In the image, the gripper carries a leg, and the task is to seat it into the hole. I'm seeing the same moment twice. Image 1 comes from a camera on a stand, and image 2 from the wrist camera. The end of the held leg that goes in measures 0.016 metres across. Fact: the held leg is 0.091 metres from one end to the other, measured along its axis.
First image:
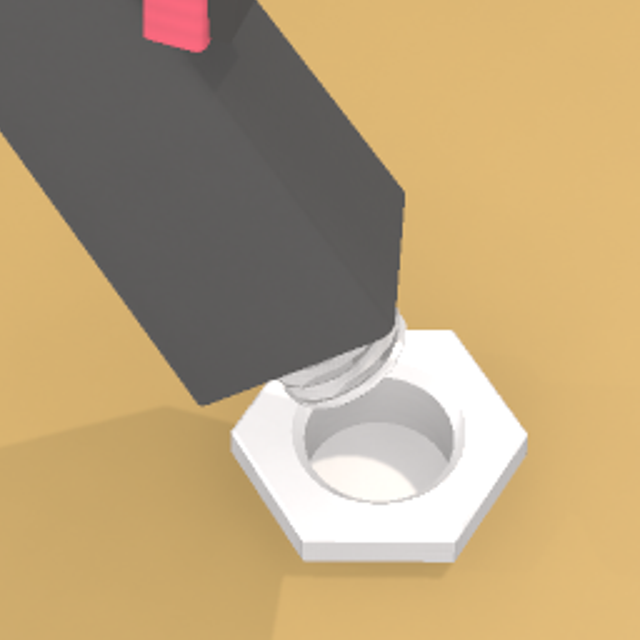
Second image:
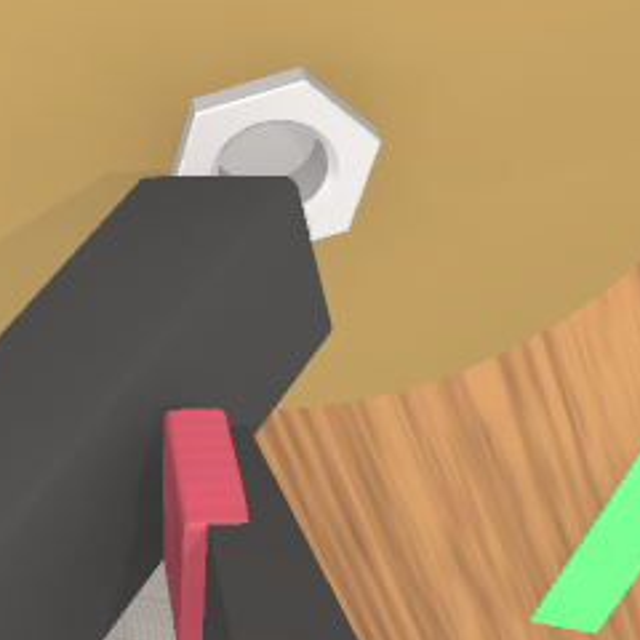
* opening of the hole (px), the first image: [379, 431]
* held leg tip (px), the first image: [349, 359]
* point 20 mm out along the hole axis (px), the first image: [380, 329]
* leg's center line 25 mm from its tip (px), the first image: [235, 208]
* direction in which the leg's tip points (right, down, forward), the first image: [0.51, 0.69, 0.52]
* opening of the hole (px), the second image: [274, 174]
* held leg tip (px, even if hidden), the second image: [263, 219]
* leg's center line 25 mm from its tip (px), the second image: [189, 308]
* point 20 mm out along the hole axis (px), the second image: [298, 253]
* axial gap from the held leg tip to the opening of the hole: 12.0 mm
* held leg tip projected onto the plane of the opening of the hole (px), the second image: [250, 173]
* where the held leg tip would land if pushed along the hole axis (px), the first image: [349, 420]
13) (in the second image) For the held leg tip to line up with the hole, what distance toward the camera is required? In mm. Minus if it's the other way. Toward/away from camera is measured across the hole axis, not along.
-1.4
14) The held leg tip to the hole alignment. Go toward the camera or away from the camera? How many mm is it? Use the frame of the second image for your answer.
away, 1.4 mm
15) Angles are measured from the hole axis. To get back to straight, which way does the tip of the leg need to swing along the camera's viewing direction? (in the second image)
Toward the camera
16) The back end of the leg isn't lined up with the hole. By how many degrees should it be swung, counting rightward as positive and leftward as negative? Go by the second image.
+30°
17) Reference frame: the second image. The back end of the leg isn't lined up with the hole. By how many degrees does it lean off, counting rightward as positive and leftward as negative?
-30°
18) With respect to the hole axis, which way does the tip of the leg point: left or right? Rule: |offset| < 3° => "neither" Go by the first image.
right
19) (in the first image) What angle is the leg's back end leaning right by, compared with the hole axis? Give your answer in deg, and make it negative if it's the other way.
-30
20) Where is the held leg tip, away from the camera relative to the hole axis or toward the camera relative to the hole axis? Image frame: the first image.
away
